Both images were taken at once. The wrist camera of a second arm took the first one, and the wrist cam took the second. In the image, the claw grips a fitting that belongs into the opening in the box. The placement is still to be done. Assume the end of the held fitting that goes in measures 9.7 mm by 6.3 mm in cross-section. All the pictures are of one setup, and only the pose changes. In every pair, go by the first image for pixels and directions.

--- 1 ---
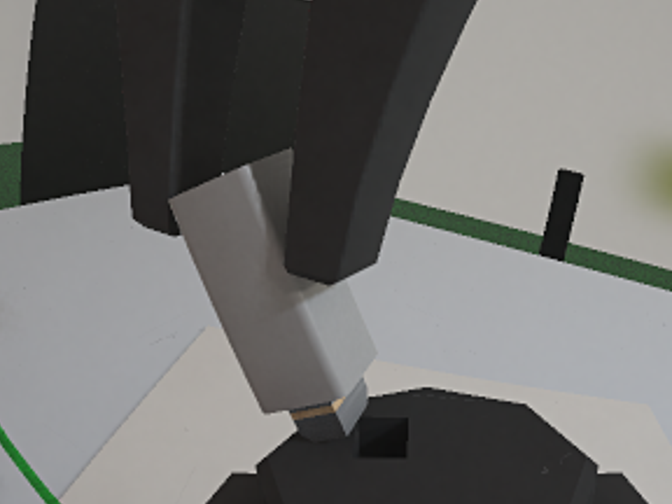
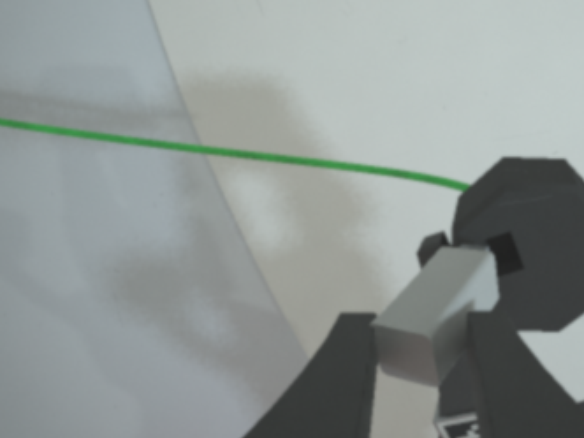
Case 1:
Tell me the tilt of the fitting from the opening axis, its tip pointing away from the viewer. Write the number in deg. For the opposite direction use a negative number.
-5
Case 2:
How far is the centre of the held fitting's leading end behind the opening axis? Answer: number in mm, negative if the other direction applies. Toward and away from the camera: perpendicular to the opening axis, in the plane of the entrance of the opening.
1.7
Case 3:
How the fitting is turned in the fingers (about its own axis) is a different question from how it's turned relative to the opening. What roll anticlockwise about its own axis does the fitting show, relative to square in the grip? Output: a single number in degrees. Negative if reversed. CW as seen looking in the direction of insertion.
9

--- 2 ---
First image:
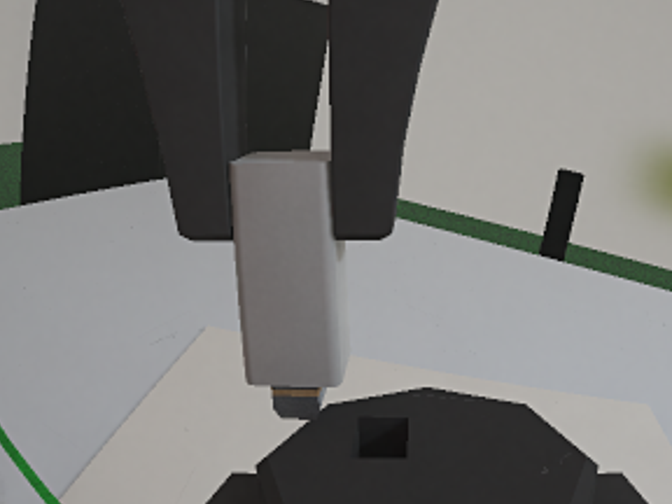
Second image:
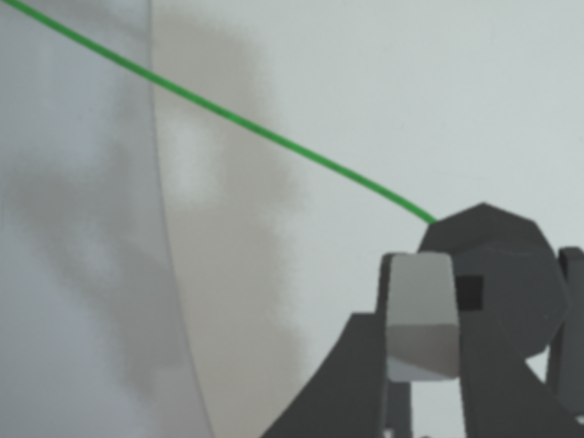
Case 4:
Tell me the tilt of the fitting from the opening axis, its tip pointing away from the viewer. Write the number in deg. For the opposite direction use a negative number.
0
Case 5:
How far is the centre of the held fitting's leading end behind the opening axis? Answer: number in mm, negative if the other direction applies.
9.3
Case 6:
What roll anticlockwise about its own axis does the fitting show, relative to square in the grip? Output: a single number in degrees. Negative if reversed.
0

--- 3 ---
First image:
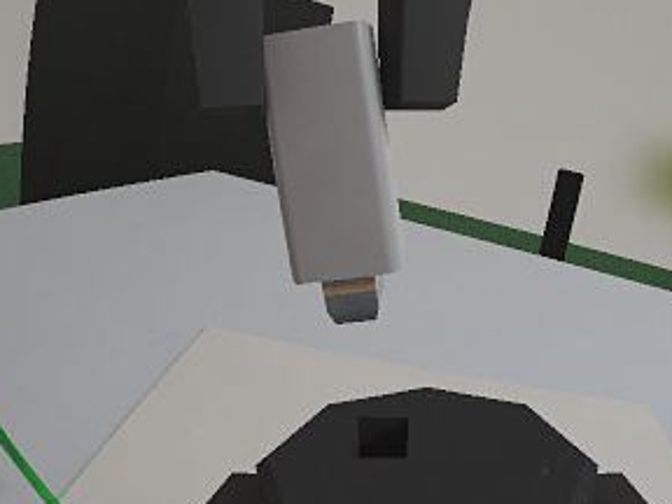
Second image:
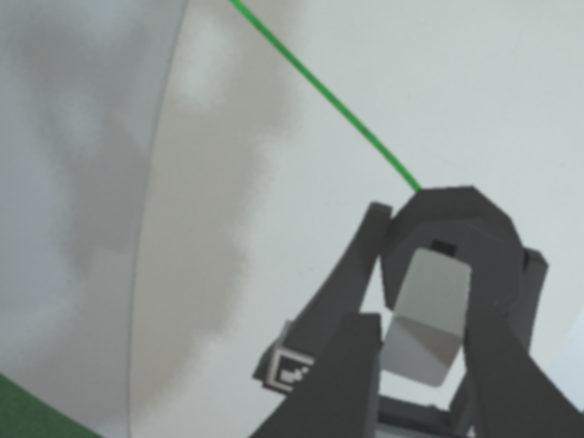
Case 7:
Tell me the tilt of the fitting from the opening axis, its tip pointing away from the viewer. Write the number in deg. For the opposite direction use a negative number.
-1
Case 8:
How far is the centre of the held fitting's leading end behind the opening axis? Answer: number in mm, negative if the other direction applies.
4.9
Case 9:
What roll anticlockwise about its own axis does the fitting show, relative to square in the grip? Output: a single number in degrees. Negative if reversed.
-20

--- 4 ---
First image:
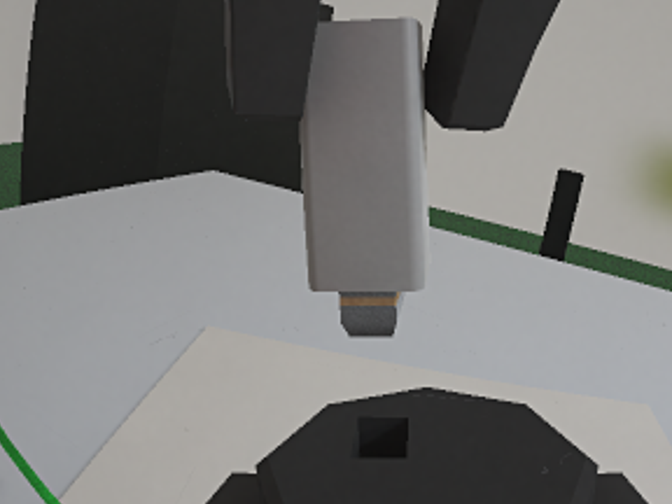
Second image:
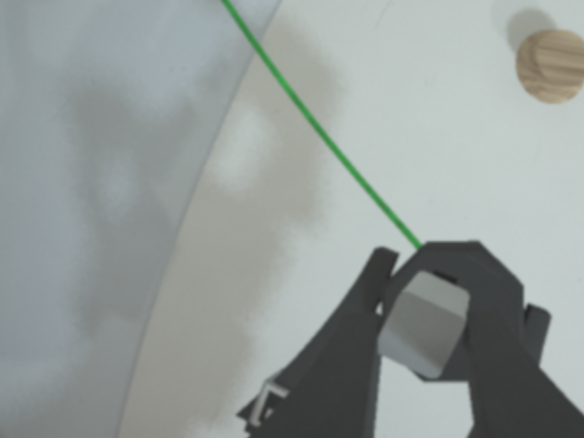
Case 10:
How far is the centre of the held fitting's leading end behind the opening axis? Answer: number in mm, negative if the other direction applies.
0.0
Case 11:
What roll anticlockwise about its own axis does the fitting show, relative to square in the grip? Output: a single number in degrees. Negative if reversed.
-26

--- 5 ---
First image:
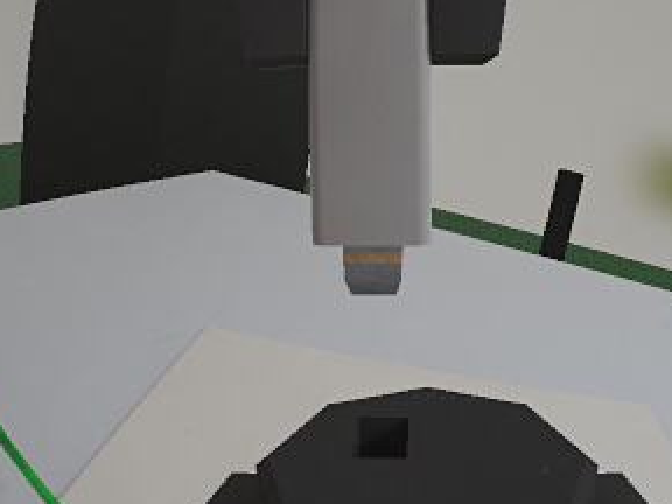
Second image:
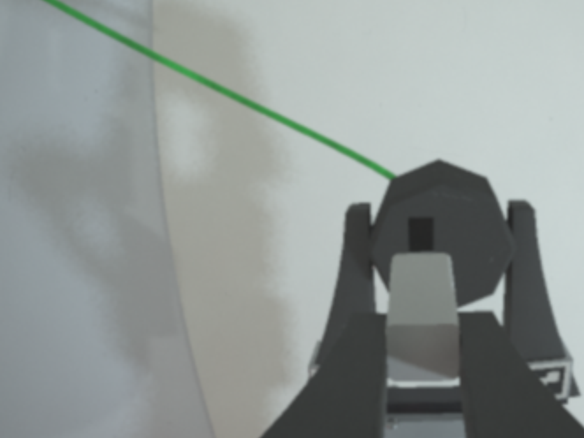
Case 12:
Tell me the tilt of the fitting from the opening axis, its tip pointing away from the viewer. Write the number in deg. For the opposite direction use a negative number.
0
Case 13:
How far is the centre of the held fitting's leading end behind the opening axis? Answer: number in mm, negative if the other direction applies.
0.0
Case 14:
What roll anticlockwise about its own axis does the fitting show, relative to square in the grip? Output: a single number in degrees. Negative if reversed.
0

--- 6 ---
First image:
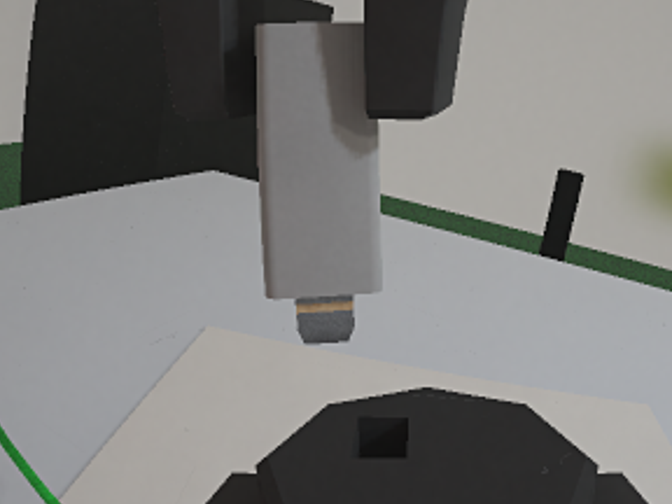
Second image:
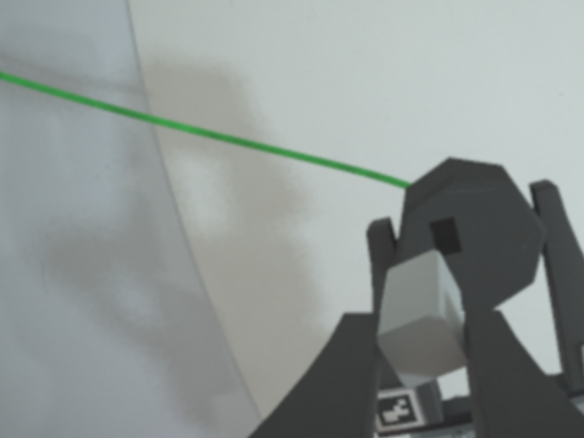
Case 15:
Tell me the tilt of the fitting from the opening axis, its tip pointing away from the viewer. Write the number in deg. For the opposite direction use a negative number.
-2
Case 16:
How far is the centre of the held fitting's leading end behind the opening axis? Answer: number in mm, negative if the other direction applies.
-0.8
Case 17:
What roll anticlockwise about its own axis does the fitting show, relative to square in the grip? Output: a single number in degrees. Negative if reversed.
25
